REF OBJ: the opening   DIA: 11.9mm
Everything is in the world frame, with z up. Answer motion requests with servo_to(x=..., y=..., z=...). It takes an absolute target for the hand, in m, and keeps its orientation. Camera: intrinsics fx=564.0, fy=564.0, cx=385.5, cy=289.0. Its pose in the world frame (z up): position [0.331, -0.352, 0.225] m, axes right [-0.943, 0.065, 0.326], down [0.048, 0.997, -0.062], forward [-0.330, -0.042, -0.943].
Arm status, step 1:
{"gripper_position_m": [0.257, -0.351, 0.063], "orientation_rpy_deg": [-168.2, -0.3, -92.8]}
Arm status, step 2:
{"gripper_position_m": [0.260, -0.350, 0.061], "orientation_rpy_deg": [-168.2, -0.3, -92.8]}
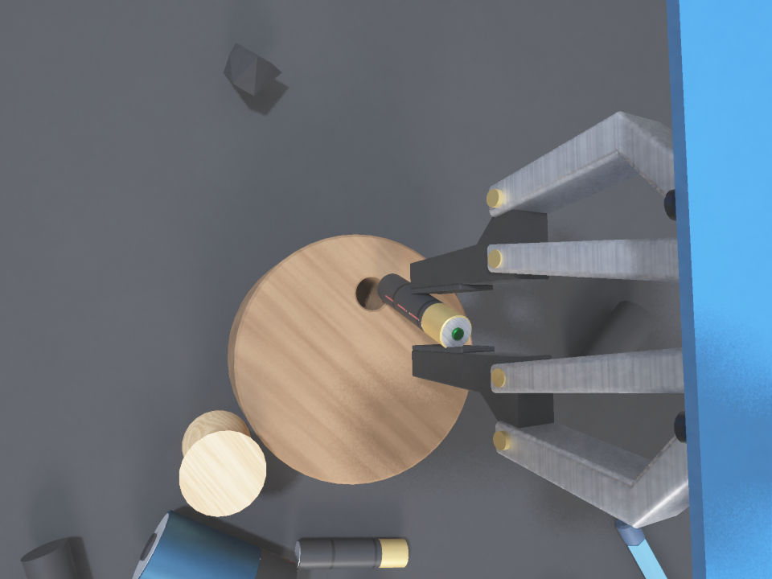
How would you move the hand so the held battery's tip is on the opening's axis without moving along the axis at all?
servo_to(x=0.265, y=-0.348, z=0.061)
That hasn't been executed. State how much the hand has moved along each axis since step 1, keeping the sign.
[0.003, 0.001, -0.002]
